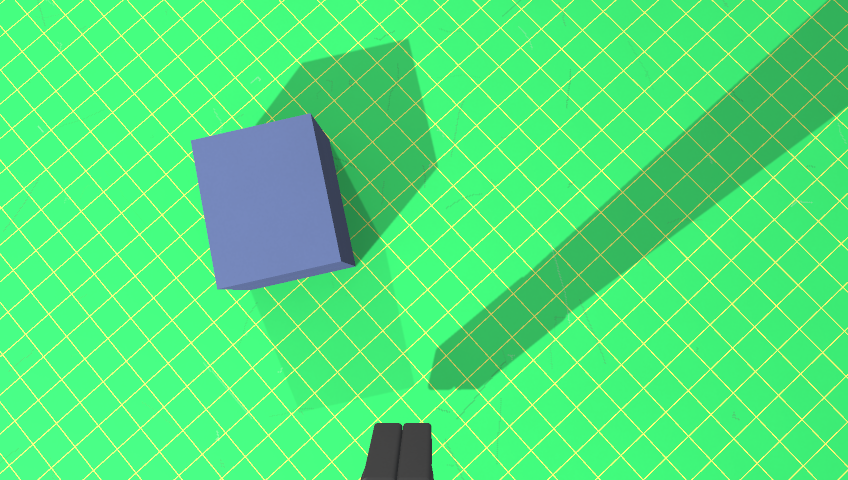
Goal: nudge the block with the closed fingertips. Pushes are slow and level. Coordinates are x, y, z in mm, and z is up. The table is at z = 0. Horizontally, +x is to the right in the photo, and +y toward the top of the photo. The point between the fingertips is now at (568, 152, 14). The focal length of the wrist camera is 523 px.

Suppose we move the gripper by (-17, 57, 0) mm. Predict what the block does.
It slides, and turns counterclockwise by about 20° (seen from above).
